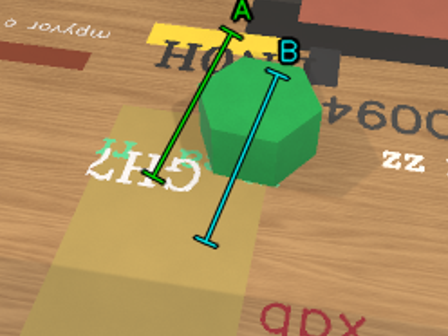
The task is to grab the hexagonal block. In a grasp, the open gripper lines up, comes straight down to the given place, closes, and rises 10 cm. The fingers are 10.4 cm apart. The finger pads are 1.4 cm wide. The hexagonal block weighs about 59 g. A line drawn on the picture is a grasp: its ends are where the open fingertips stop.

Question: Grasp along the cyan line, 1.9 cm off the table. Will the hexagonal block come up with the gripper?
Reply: Yes
